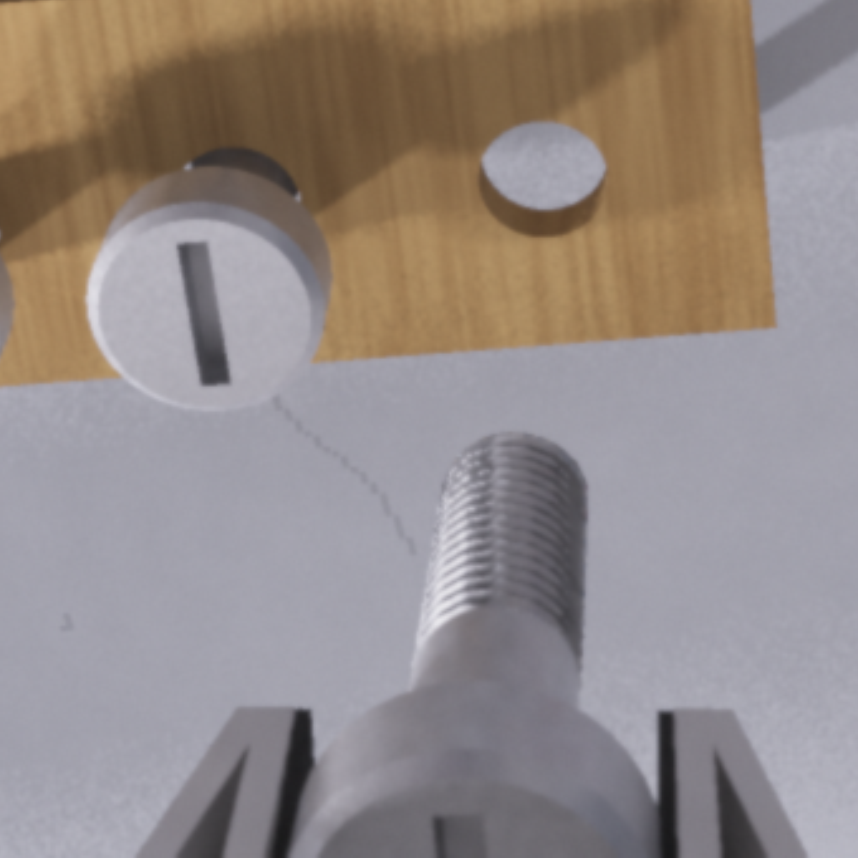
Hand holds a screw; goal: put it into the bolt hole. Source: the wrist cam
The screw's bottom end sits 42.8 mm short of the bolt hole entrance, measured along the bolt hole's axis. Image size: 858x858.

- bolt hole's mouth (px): [543, 180]
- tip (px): [514, 496]
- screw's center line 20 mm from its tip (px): [493, 699]
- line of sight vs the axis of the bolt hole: 27 degrees
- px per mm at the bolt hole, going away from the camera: 13.1
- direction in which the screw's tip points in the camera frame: [0.04, -0.26, 0.96]
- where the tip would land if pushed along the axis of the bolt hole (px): [538, 142]
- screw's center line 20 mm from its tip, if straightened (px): [498, 742]

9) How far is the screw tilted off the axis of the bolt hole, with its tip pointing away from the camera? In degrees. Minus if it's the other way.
7

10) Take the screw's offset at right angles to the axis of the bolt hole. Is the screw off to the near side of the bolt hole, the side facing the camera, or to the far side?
near
